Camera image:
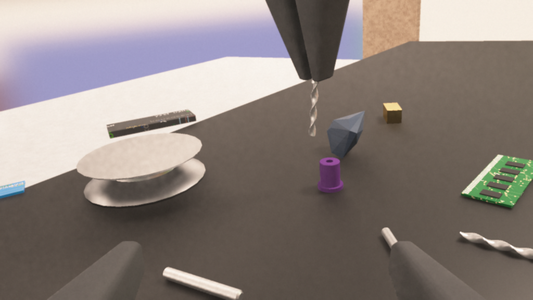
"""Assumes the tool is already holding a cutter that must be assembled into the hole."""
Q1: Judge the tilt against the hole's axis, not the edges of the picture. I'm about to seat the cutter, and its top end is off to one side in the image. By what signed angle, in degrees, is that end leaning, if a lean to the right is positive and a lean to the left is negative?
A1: 6°
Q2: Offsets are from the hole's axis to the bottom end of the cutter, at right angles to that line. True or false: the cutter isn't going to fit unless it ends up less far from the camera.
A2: True
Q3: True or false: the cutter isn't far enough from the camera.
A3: False
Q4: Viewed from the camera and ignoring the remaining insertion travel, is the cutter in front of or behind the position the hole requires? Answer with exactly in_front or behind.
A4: behind
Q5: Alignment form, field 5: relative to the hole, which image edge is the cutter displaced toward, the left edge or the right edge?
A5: Left edge
